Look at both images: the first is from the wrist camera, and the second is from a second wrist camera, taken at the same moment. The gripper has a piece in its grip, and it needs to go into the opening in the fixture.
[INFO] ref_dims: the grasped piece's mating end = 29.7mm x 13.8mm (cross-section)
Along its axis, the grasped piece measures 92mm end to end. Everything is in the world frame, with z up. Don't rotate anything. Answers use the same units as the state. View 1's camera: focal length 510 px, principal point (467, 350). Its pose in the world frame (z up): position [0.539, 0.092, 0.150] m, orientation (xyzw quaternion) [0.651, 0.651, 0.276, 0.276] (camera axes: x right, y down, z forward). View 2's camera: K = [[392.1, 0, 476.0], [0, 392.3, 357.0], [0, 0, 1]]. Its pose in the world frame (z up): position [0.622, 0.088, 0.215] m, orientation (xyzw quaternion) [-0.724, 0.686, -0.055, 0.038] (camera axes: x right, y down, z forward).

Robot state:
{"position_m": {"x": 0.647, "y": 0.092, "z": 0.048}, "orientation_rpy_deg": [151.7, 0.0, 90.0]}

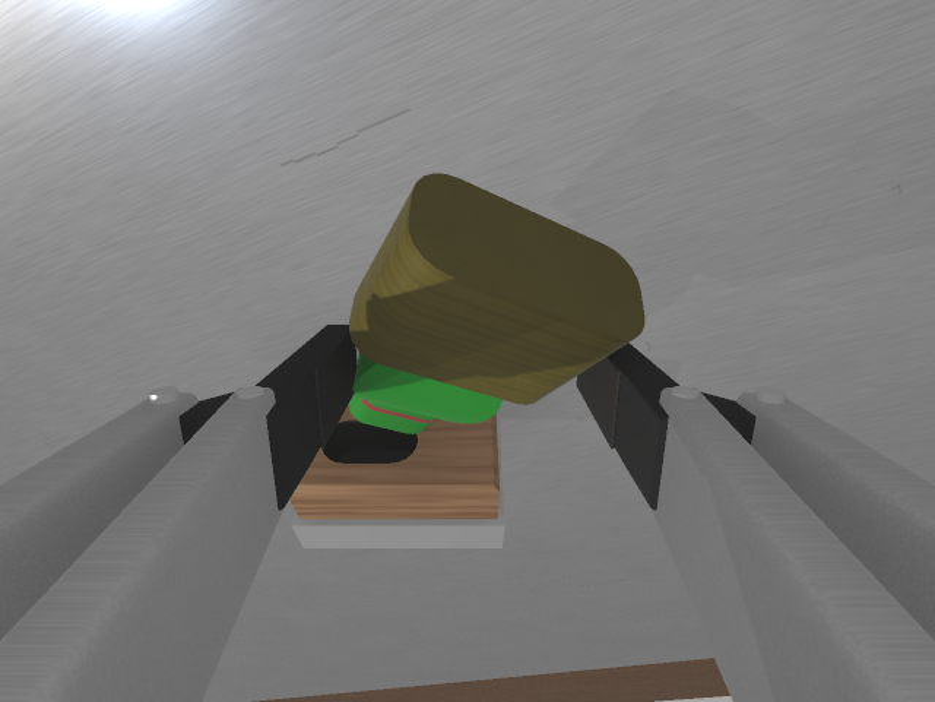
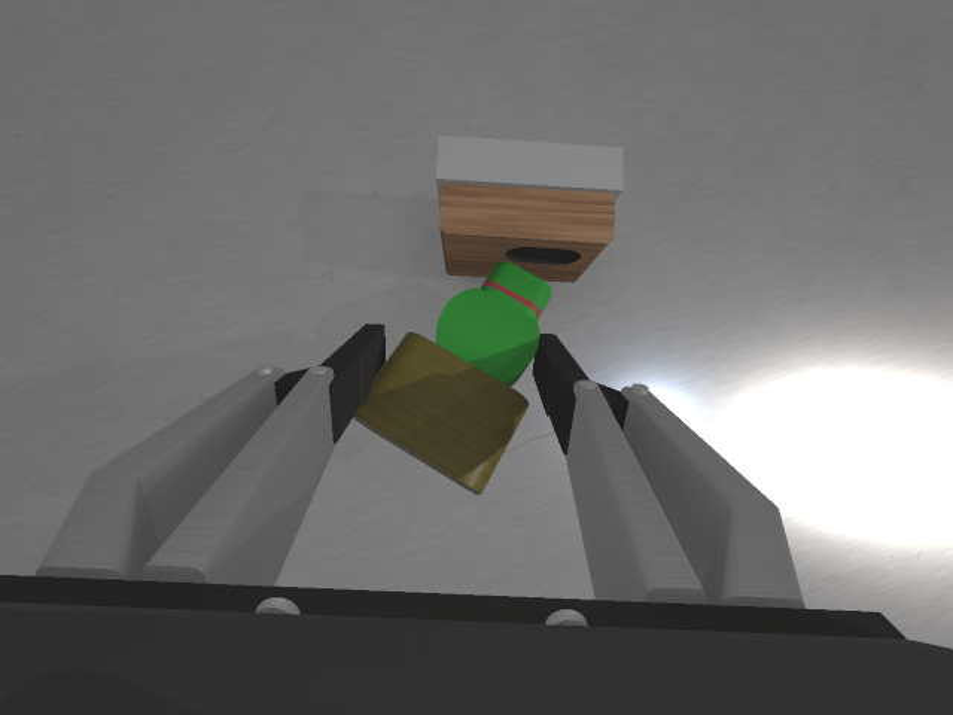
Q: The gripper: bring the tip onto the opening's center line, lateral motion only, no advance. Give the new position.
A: {"x": 0.647, "y": 0.085, "z": 0.054}
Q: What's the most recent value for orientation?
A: [151.7, 0.0, 90.0]
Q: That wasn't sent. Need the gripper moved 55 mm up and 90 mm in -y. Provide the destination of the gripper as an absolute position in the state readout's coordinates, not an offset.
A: {"x": 0.647, "y": 0.002, "z": 0.103}
